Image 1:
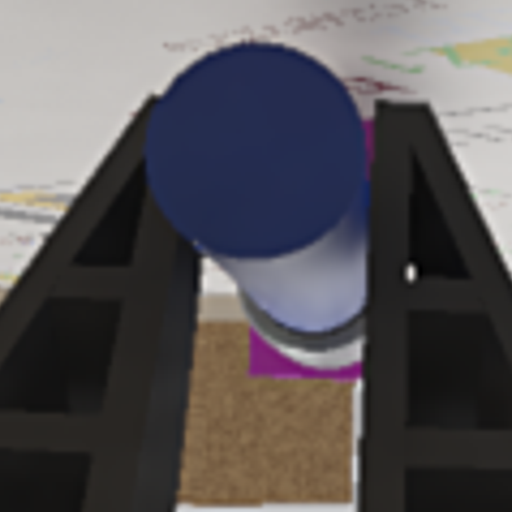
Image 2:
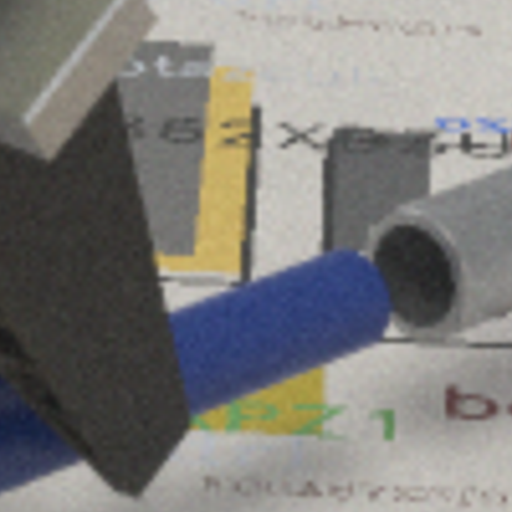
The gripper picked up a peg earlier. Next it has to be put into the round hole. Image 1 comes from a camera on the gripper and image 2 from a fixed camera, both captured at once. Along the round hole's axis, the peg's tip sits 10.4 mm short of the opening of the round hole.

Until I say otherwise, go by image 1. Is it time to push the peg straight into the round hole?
Yes. It's lined up and straight, so push it straight in.
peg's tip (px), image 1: [312, 268]
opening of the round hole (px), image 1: [315, 276]
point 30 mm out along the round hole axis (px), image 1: [299, 245]
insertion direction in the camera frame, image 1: [-0.01, 0.18, 0.98]
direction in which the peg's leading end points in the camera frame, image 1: [-0.01, 0.18, 0.98]
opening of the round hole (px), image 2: [414, 276]
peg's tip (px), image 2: [352, 298]
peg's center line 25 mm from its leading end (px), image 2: [198, 357]
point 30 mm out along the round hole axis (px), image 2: [233, 346]
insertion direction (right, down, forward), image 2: [0.62, -0.29, 0.73]
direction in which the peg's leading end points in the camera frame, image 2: [0.62, -0.29, 0.73]
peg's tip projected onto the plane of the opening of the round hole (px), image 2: [412, 274]
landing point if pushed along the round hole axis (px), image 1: [316, 277]
